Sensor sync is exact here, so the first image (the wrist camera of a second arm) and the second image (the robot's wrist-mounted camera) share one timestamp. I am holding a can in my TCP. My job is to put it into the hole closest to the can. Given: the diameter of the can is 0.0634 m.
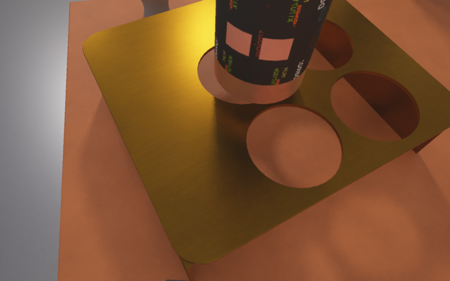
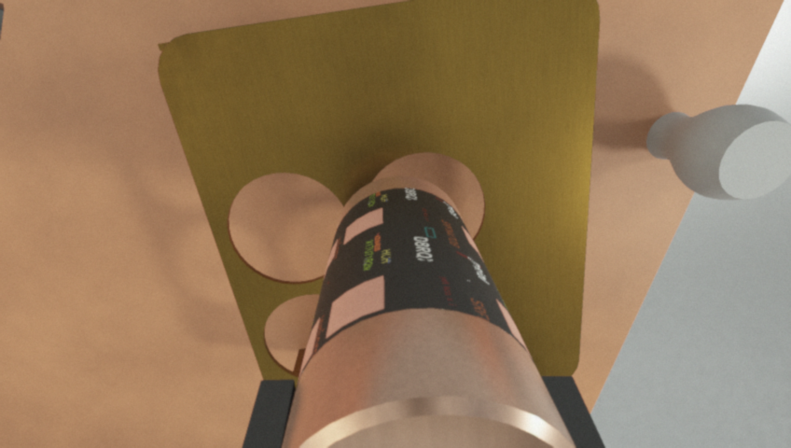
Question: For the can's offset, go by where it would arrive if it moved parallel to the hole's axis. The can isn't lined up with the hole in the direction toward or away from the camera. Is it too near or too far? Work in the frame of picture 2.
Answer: Too far
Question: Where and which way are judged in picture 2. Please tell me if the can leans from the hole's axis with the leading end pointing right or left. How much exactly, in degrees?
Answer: 0°
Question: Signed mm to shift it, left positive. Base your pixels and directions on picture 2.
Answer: -14.7 mm
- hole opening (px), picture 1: (239, 70)
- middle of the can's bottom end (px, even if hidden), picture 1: (257, 70)
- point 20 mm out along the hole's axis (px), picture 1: (242, 50)
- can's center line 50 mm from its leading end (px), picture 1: (269, 10)
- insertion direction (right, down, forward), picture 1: [-0.05, 0.51, 0.86]
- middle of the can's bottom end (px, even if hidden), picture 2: (399, 235)
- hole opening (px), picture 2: (424, 213)
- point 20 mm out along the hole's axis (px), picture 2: (428, 228)
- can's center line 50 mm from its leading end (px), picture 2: (405, 288)
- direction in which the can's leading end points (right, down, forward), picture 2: [-0.04, -0.39, 0.92]
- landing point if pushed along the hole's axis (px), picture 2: (398, 226)
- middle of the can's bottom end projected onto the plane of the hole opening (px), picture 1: (255, 80)
